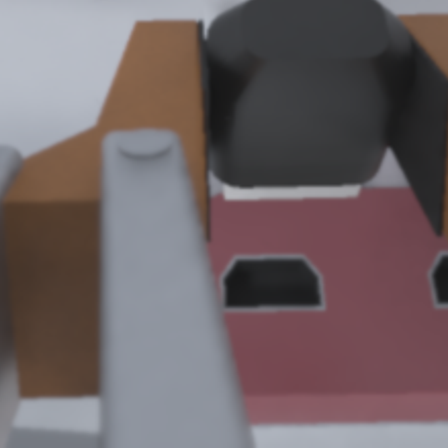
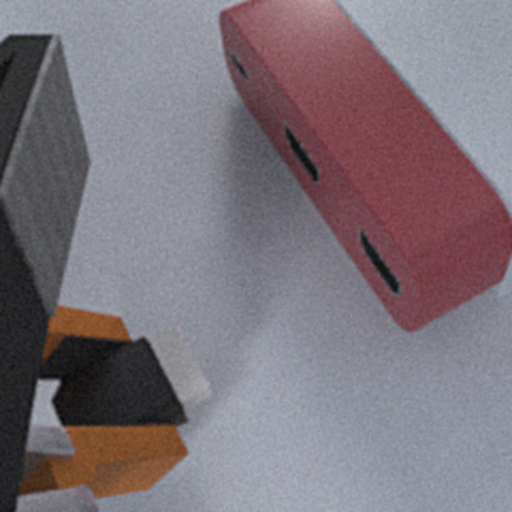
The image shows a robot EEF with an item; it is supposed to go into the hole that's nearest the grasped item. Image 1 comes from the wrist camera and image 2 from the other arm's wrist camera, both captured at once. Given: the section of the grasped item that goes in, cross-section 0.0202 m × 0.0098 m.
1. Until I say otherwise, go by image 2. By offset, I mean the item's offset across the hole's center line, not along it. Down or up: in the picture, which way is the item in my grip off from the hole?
down
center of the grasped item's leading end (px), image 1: [287, 168]
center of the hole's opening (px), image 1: [271, 282]
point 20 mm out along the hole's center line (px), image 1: [277, 249]
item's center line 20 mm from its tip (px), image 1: [299, 106]
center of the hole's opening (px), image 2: [379, 264]
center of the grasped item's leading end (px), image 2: [196, 363]
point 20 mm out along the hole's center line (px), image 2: [317, 297]
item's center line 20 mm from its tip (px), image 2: [130, 396]
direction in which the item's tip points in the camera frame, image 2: [0.86, -0.42, 0.28]
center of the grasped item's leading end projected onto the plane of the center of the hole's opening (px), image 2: [381, 266]
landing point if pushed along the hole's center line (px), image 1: [266, 284]
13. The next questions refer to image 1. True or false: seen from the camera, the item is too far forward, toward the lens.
True
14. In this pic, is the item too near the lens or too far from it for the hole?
Too near
